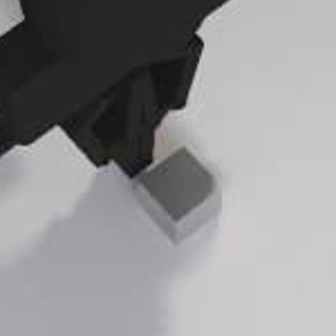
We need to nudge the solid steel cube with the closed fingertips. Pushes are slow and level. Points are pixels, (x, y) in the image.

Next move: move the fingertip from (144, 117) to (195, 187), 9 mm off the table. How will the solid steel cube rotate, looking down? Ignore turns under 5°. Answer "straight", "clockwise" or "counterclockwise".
clockwise
